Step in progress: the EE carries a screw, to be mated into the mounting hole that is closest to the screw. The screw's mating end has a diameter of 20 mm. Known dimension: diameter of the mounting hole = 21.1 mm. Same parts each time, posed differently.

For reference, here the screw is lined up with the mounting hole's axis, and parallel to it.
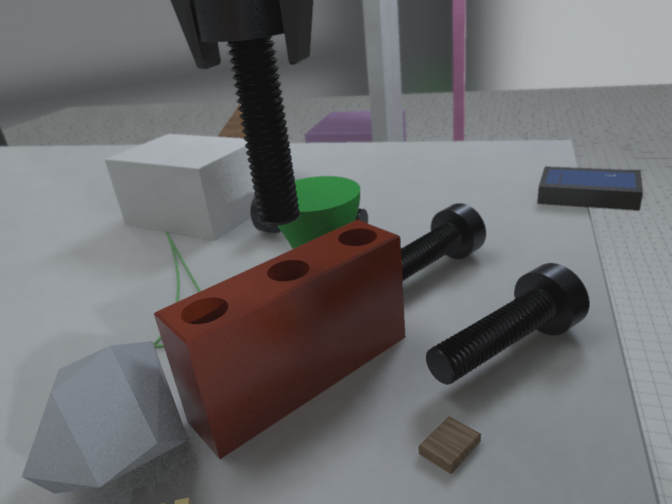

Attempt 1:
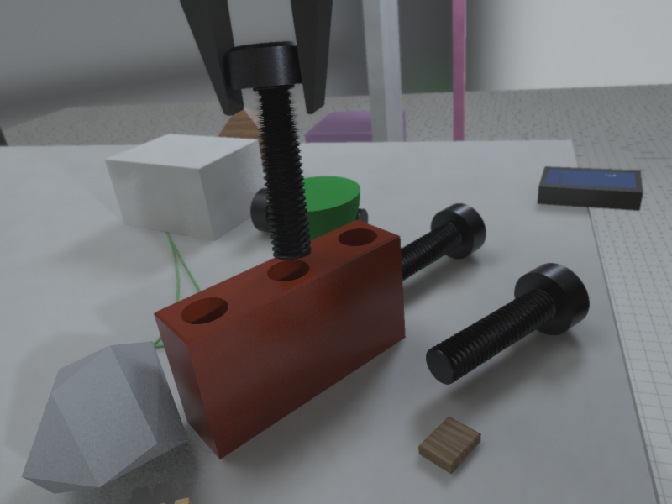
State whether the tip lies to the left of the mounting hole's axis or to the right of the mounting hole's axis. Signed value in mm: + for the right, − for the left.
3.2
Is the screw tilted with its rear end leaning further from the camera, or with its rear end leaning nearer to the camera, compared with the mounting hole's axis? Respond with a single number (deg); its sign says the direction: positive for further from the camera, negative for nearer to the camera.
10
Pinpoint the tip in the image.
[292, 254]
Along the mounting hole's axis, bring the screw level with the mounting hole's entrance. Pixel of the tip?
[293, 263]

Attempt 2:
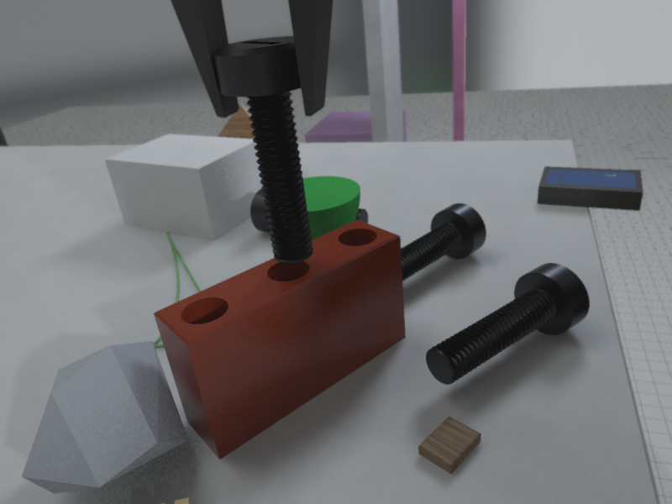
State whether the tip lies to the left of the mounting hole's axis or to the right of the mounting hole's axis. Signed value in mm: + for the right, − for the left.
3.8
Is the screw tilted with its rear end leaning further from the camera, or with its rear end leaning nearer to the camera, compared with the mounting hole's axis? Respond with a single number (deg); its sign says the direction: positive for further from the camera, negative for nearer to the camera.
0
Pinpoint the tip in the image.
[293, 254]
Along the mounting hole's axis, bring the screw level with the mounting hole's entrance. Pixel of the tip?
[295, 268]

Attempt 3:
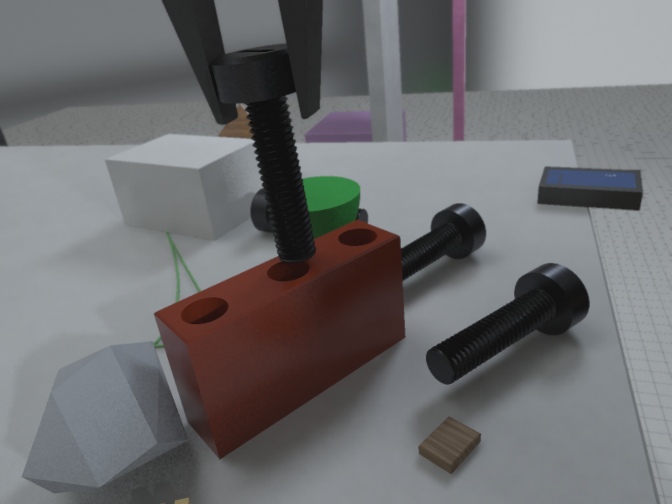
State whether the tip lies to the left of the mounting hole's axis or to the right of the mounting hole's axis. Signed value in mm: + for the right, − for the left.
5.6
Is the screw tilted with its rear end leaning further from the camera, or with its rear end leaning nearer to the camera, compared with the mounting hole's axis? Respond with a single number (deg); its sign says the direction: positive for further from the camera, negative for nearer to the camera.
1
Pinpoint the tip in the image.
[297, 254]
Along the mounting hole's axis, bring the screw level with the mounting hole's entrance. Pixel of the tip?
[298, 261]

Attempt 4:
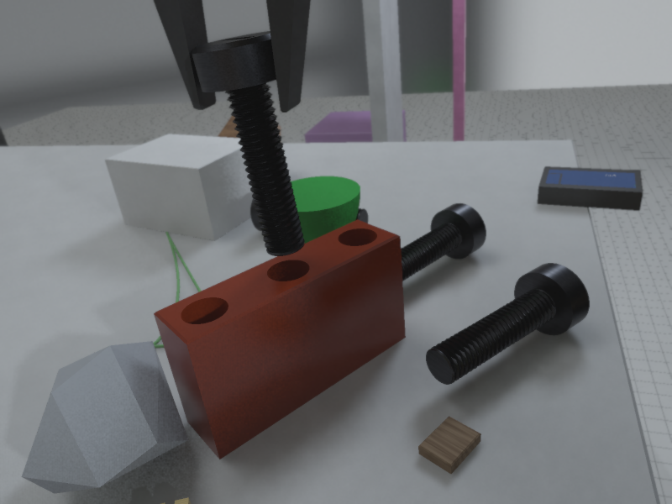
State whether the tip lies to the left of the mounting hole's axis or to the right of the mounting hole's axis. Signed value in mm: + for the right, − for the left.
0.6
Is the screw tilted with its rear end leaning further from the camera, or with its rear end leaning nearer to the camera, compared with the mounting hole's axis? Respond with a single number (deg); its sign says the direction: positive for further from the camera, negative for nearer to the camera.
2
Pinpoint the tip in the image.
[285, 247]
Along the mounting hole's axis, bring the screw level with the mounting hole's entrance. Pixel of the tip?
[288, 265]

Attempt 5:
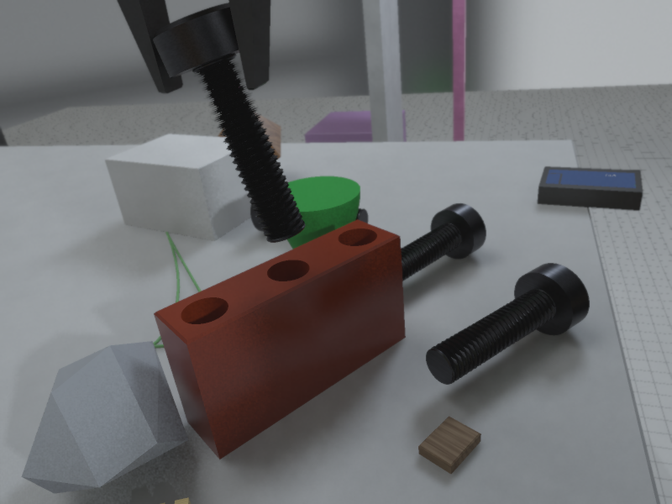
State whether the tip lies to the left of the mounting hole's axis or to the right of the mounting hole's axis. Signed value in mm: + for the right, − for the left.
2.0
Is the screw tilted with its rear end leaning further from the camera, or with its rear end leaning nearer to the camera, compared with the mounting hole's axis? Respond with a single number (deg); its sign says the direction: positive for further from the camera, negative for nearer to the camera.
8
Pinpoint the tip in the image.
[286, 233]
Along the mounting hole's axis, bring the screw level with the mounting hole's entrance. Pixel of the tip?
[293, 275]

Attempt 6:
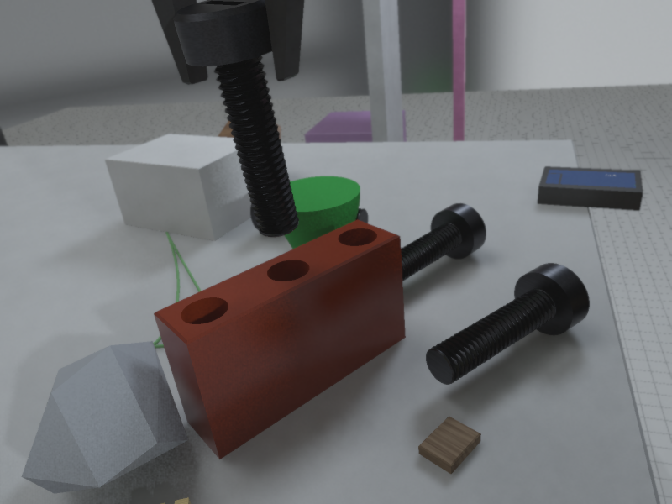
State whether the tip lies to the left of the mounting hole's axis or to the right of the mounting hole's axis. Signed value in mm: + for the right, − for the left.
-1.0
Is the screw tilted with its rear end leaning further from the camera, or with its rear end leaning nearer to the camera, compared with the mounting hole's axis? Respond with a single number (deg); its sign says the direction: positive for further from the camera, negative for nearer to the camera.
-6
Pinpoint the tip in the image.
[278, 226]
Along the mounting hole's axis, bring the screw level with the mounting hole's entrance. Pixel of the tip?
[286, 272]

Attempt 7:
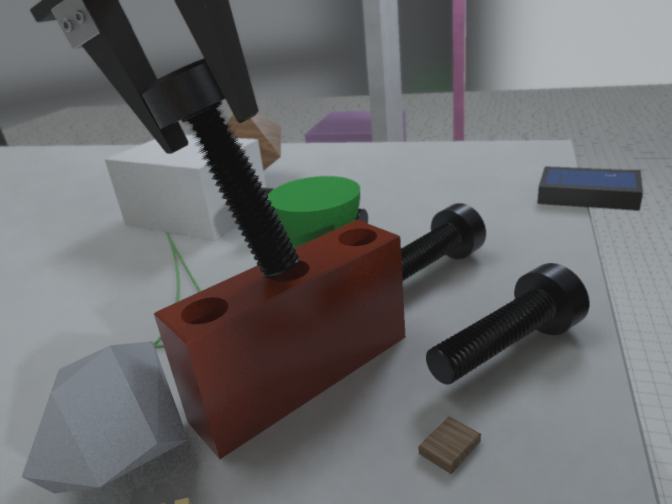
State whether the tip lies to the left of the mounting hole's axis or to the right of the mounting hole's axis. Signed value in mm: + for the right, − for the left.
-3.0
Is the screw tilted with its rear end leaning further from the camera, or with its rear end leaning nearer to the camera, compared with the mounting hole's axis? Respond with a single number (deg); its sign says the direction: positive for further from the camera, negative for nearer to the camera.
10
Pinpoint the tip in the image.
[281, 267]
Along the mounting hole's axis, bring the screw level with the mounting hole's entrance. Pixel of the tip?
[283, 276]
